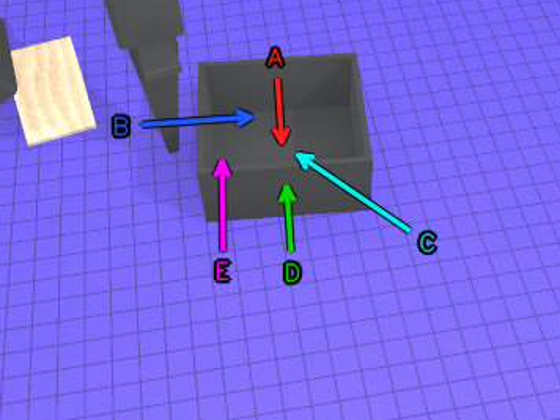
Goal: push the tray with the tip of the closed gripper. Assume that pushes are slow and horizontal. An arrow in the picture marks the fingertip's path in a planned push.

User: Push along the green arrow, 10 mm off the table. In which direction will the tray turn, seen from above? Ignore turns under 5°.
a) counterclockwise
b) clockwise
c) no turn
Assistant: c
